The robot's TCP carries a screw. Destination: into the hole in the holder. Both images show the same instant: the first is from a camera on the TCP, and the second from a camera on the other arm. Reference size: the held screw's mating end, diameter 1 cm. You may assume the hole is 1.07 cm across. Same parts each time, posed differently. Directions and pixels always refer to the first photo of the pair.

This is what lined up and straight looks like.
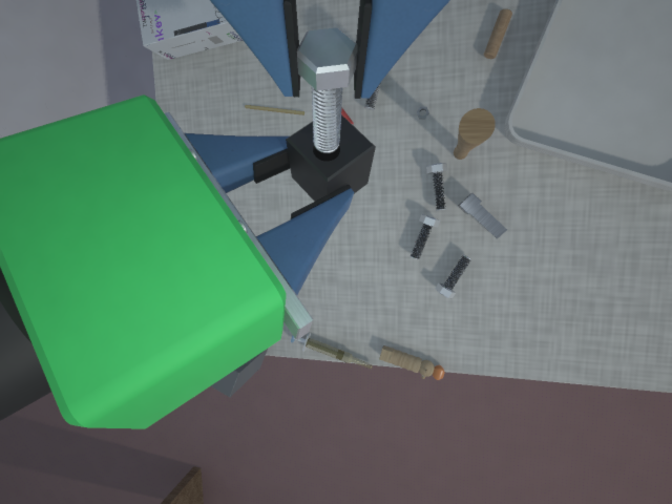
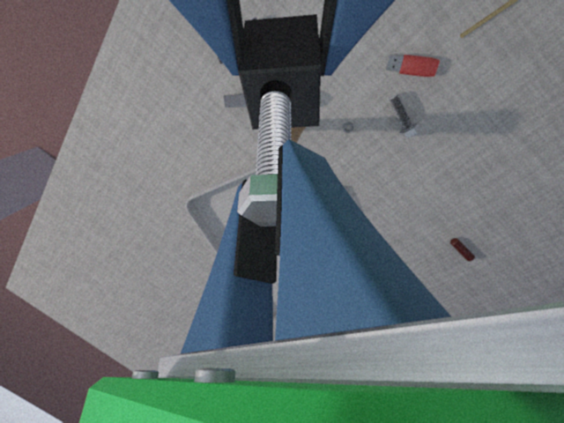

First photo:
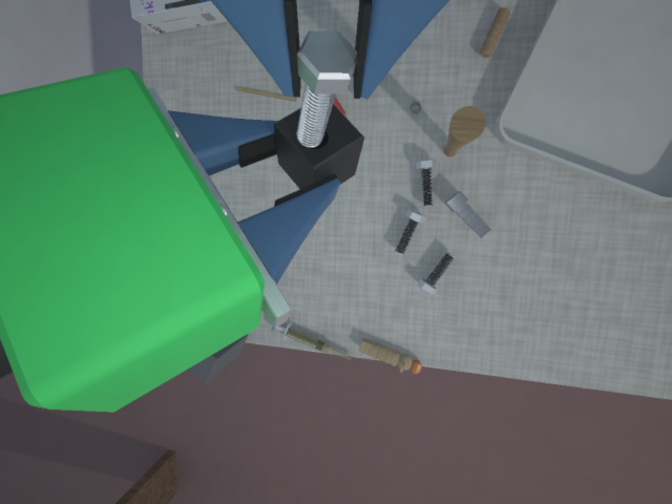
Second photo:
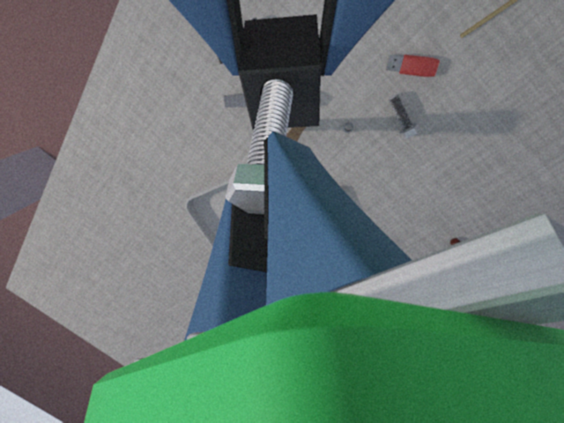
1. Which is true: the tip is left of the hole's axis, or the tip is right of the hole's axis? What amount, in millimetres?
left, 2 mm
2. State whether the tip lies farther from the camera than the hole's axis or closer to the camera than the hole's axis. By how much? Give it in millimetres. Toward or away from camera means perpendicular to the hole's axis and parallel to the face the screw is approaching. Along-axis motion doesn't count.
0 mm
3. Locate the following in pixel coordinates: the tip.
[309, 136]
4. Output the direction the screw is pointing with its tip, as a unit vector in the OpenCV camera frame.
[-0.21, 0.26, 0.94]

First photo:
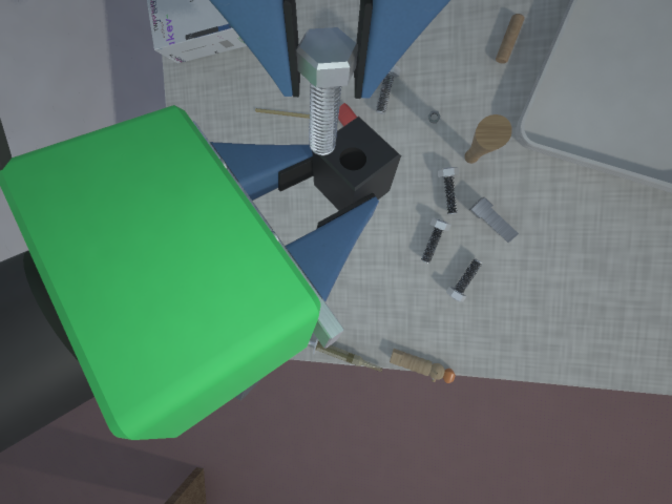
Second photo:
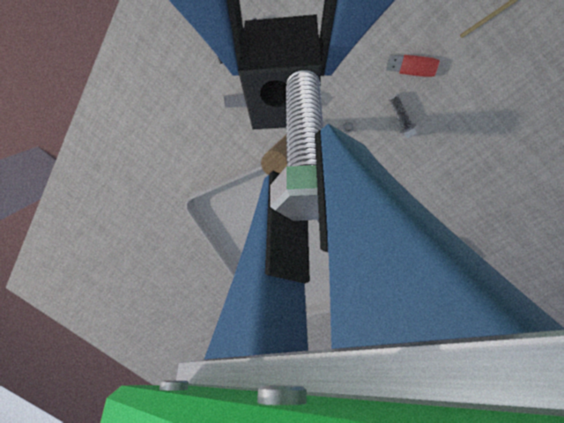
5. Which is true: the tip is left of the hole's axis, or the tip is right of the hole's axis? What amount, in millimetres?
left, 12 mm
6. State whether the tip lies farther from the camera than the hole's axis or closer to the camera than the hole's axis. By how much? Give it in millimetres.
farther, 1 mm
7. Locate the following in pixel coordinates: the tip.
[322, 145]
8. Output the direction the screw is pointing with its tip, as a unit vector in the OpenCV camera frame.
[-0.08, 0.40, 0.92]

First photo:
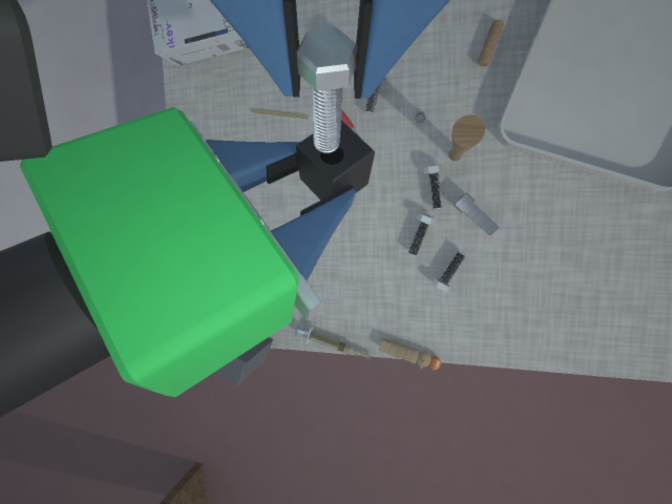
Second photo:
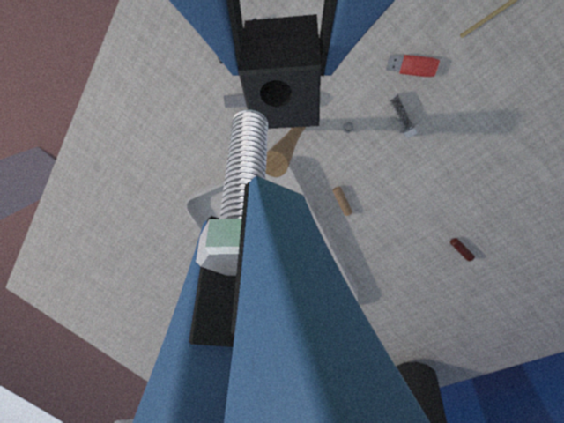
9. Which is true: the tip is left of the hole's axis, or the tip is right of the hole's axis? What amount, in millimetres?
left, 2 mm
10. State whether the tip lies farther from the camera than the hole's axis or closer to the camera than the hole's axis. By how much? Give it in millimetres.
closer, 10 mm
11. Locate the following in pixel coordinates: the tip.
[326, 142]
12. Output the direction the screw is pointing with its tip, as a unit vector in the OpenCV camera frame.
[-0.03, 0.35, 0.94]
